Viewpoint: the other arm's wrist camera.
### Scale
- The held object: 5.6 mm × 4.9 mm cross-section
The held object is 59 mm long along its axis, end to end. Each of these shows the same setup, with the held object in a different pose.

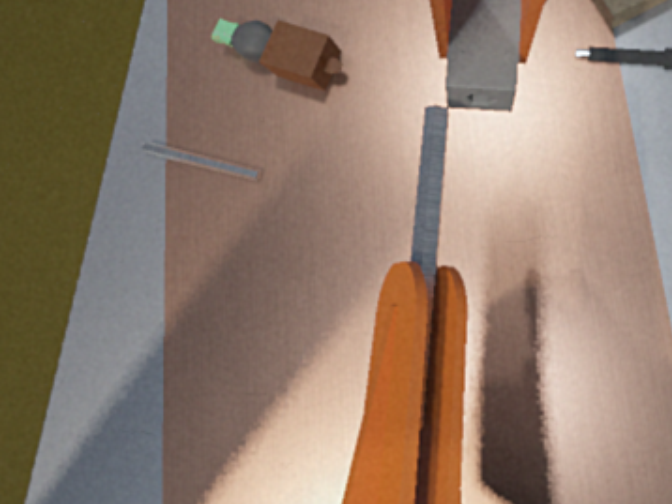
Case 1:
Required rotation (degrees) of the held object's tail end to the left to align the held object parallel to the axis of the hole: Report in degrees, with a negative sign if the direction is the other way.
0.0
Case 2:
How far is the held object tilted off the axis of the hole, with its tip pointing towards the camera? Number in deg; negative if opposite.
0.0
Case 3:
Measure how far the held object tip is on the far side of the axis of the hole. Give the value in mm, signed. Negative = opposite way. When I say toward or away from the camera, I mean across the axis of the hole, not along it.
-1.4
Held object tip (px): [437, 108]
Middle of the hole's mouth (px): [480, 100]
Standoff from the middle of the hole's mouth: 3.1 mm

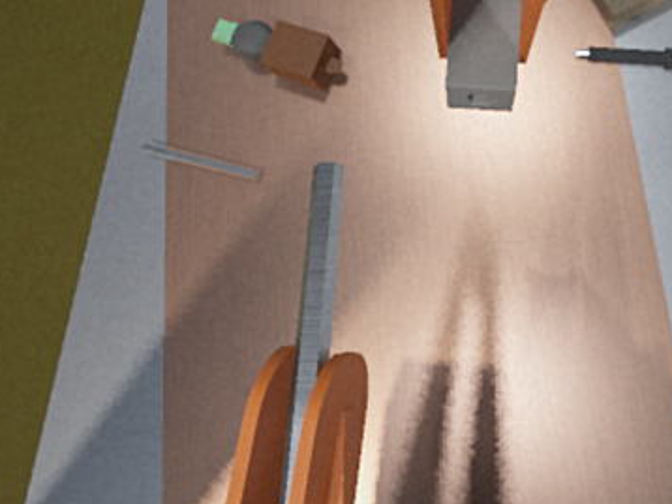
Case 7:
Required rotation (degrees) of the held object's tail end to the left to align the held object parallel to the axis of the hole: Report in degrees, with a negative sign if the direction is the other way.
3.5
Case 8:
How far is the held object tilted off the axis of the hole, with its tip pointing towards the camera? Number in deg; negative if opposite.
-6.8
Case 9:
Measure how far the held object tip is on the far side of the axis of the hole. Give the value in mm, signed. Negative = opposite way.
-8.3
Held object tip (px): [329, 165]
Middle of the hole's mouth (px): [480, 100]
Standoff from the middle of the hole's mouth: 18.9 mm
